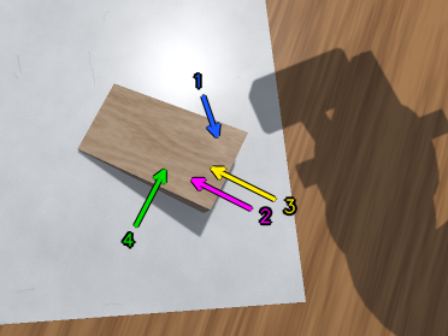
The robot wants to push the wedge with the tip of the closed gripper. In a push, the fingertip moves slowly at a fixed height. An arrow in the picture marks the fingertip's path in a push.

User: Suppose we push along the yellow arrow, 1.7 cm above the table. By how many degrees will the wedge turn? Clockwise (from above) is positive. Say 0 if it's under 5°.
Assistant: 0
